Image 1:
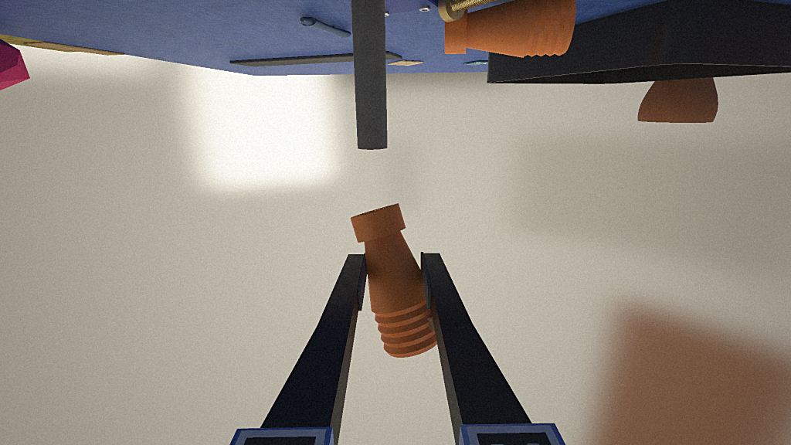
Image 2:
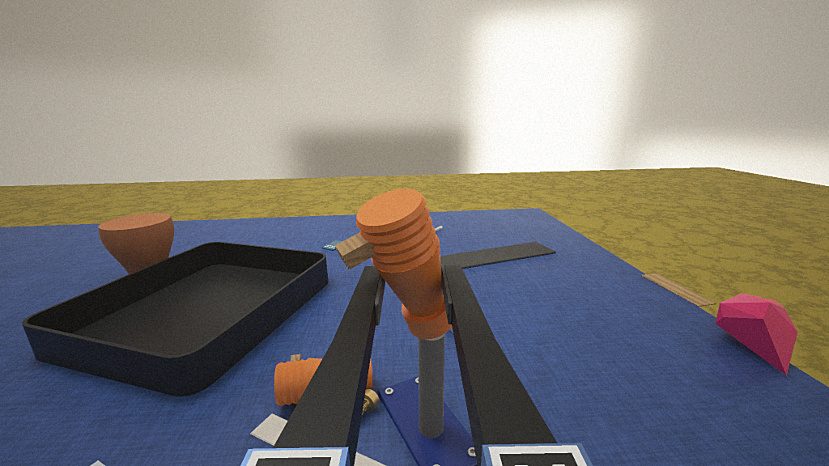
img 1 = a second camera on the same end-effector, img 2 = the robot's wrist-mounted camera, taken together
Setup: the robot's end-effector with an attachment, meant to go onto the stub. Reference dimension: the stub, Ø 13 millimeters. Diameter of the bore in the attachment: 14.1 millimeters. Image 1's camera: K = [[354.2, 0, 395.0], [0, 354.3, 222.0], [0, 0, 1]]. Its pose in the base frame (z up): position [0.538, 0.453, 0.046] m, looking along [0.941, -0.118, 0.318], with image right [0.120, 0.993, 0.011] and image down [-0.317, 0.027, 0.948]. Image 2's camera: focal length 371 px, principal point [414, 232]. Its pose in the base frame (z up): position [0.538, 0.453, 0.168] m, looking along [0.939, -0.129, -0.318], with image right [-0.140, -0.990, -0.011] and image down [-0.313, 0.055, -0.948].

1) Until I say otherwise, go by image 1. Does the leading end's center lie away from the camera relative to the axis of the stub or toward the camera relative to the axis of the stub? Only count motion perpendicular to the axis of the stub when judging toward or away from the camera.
Toward

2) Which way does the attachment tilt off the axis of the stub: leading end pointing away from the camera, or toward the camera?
Away

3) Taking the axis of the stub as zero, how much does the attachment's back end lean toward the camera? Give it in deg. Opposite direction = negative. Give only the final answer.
15

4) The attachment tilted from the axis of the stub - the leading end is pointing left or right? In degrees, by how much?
Left, 15 degrees

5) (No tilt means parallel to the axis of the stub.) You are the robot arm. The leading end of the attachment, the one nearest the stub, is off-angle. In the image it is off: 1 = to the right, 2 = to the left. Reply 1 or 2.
2

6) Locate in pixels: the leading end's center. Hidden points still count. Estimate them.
[374, 210]

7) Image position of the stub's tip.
[372, 147]

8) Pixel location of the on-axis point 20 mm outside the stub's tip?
[373, 192]

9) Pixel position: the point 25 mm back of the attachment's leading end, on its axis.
[392, 270]

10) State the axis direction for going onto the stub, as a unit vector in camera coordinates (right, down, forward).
[-0.01, -0.95, -0.32]

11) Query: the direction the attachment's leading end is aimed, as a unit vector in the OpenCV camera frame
[-0.28, -0.96, -0.07]

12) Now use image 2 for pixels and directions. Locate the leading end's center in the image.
[431, 320]

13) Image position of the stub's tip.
[431, 332]

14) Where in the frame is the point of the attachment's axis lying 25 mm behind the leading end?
[414, 275]

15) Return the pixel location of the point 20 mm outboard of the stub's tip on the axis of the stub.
[431, 296]

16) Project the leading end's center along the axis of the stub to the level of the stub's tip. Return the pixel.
[431, 363]

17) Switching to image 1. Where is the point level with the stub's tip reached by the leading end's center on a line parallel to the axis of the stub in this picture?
[372, 155]
